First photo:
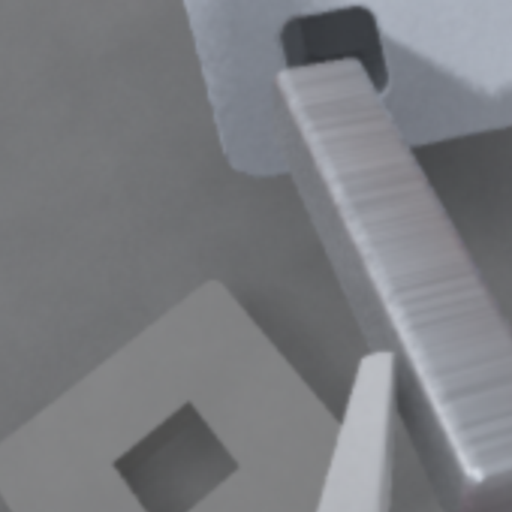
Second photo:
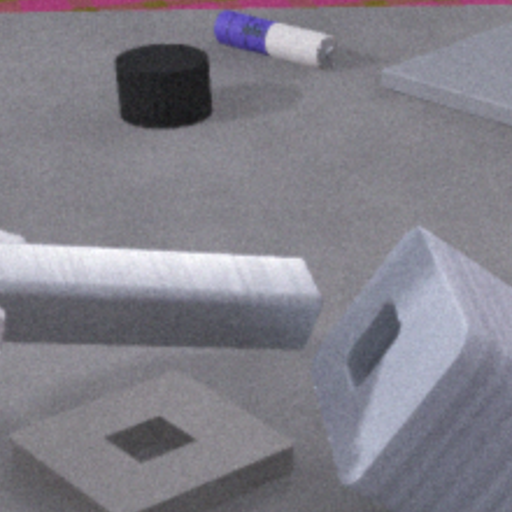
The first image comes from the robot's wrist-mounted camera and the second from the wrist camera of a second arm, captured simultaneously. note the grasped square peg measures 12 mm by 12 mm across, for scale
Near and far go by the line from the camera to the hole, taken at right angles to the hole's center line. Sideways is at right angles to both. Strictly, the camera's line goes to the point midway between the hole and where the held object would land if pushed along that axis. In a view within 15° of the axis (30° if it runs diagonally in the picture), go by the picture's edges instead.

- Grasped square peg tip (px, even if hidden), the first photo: [315, 97]
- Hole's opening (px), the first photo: [334, 59]
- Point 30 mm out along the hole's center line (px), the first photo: [326, 129]
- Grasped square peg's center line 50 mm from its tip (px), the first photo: [458, 376]
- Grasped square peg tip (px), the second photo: [305, 304]
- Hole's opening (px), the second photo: [370, 343]
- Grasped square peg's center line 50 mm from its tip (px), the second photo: [15, 293]
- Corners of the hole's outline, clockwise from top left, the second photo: [388, 296], [401, 331], [353, 392], [342, 355]
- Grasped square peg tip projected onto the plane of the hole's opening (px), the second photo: [365, 342]
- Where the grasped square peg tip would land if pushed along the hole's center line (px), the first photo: [320, 69]

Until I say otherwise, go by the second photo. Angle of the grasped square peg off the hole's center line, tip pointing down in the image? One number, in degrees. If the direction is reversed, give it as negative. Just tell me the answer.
-26.3

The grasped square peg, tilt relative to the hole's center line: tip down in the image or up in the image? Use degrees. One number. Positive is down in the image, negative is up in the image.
-26.3

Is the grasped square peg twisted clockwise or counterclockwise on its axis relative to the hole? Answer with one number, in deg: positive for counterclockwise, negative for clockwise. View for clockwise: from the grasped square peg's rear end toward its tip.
-11.0

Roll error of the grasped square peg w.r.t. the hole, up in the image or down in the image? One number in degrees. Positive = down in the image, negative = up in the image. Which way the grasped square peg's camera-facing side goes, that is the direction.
11.0
